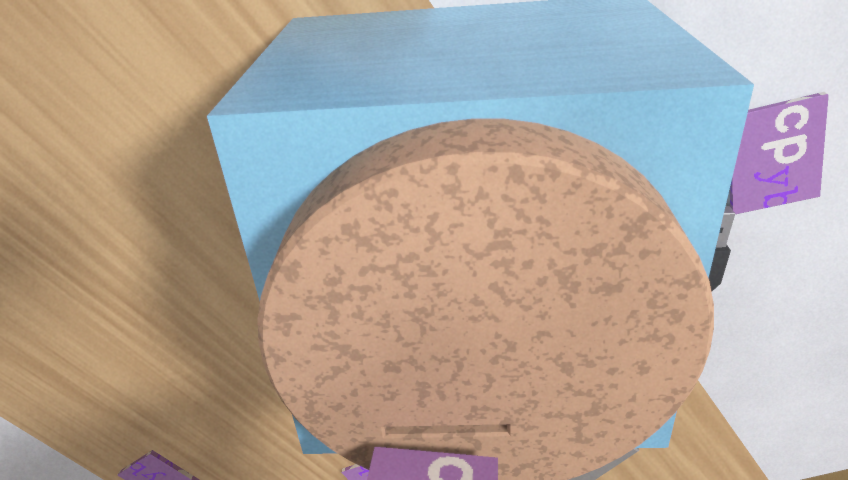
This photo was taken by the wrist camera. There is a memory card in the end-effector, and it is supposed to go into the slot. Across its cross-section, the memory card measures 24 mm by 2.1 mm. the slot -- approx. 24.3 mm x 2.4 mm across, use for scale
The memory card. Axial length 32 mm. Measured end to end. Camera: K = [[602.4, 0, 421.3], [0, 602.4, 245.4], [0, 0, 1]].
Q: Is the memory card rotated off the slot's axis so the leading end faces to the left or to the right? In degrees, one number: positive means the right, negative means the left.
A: 4

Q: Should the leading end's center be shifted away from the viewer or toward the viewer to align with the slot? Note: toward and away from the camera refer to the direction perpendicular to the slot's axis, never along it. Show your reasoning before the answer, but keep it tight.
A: Leading end at [435, 455], slot at [445, 431]
Gap along the axis ≈ 3.7 mm
Pushed straight in, it lands at [436, 439]
Its miss has a component of 8.4 px away from the viewer
Scale that way ≈ 3.3 px/mm
Offset = 8.4 / 3.3 = 2.5 mm
Answer: Toward

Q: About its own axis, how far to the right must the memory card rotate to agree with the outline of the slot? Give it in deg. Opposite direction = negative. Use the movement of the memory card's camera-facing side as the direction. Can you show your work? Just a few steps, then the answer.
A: Across its leading end, its midline runs from [375, 449] to [497, 460]
Matched to the slot, that would run from [375, 452] to [497, 457]
So it's rolled about 4° to the right
Answer: -4

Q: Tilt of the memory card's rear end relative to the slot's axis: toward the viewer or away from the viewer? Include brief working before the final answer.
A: If it were straight, the memory card would be seen about 53° from end-on
It's seen about 48° from end-on
Its rear end leans 53 - 48 = 5° toward the viewer, so its leading end points away from the viewer
Answer: Toward

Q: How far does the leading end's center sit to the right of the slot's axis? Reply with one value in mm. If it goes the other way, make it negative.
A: -1.9

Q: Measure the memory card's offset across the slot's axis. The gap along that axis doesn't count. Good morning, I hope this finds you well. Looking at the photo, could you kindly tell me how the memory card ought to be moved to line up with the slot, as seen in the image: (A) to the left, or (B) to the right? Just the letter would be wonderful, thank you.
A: B
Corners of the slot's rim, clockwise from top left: [384, 428], [507, 426], [507, 434], [385, 436]
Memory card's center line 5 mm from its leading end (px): [433, 475]
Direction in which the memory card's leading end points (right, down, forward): [0.11, -0.47, 0.88]
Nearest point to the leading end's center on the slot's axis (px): [445, 447]
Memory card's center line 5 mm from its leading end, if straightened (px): [435, 477]
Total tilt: 7°
